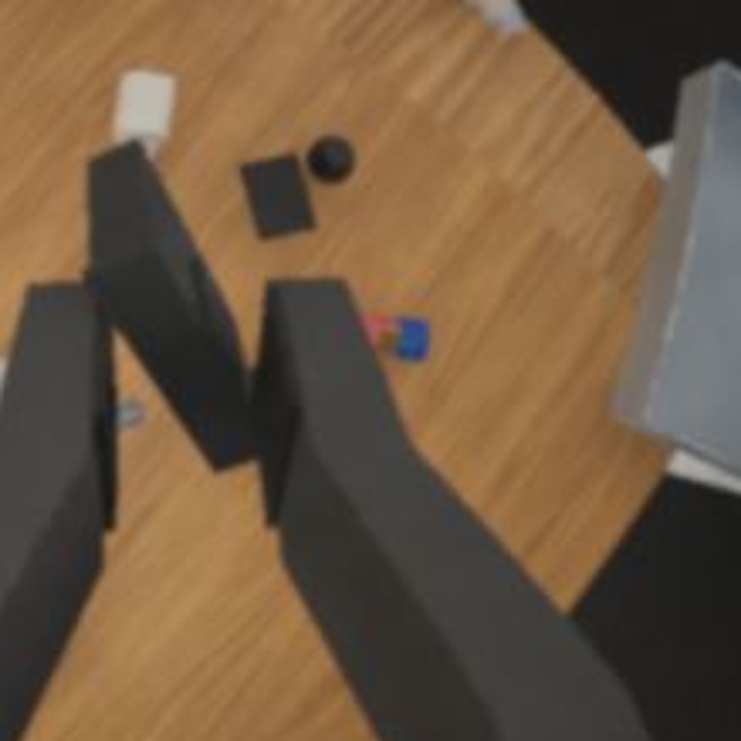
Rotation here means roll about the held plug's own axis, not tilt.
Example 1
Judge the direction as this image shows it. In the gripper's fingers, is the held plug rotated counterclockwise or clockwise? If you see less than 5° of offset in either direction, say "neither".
counterclockwise

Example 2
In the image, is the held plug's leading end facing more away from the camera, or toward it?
away

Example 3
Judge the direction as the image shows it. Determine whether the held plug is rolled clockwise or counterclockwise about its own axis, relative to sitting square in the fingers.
counterclockwise
